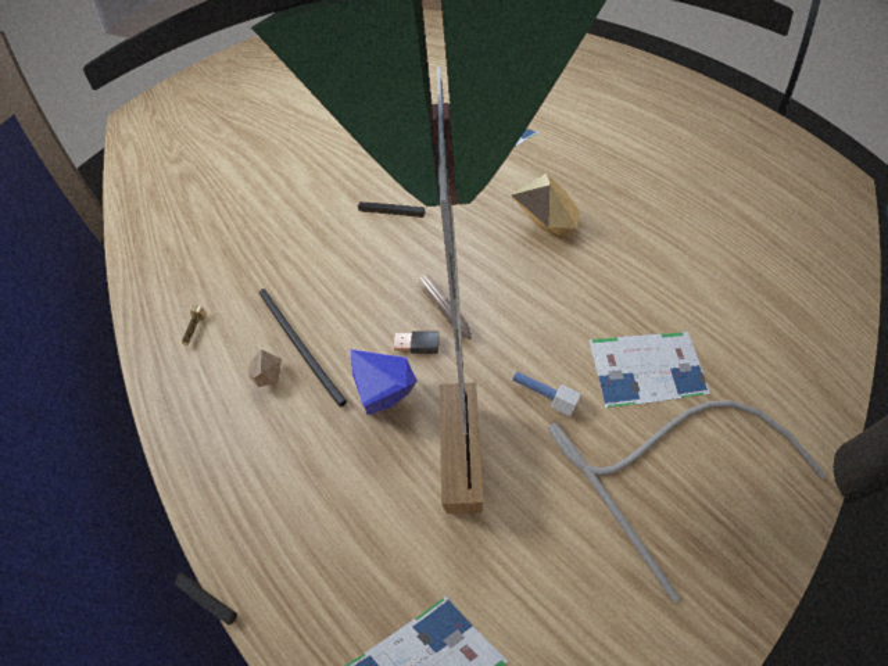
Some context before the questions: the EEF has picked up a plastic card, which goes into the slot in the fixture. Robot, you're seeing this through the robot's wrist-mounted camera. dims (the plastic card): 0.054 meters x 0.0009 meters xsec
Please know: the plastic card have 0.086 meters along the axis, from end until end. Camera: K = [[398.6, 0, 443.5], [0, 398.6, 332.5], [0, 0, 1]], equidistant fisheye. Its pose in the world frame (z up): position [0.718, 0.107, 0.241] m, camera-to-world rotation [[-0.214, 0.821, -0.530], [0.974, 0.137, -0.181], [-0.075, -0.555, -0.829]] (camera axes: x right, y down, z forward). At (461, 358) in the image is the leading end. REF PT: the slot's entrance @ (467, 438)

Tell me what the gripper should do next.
It's lined up and straight, so push it straight in.
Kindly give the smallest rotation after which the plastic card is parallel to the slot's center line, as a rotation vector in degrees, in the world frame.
[0, 0, 0]
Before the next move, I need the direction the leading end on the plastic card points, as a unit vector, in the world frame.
[0.00, 0.00, -1.00]
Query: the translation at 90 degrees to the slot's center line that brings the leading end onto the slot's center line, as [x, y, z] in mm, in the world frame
[-0.2, 0.0, 0.0]
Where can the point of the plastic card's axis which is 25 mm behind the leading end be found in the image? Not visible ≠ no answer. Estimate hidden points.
(458, 314)
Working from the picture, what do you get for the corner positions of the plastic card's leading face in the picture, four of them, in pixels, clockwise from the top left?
(457, 299), (459, 298), (466, 430), (463, 430)
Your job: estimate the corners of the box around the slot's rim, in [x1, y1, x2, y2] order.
[463, 392, 471, 488]
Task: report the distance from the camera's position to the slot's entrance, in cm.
21.3 cm
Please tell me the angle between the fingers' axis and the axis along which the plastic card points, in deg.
0.2°
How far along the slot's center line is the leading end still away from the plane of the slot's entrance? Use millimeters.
85.3 mm
